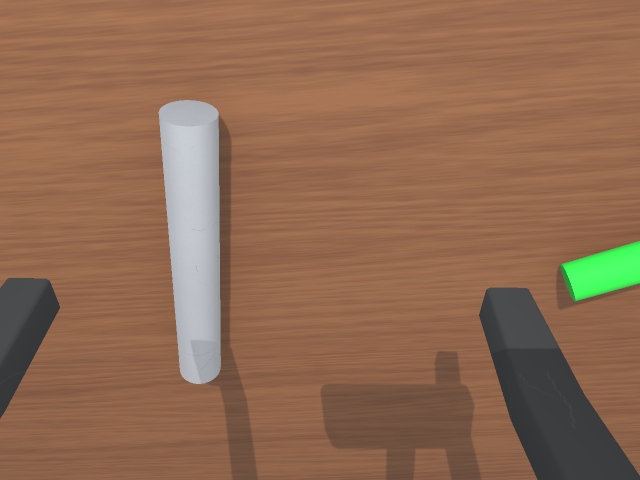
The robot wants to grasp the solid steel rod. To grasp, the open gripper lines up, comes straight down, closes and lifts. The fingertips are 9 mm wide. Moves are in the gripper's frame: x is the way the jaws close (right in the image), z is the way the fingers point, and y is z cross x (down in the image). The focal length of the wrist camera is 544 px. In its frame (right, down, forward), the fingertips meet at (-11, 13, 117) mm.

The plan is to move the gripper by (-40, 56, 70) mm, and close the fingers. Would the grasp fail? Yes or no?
Yes

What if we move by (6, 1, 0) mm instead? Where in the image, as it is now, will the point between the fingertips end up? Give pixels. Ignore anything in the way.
(295, 303)

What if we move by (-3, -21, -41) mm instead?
(215, 403)
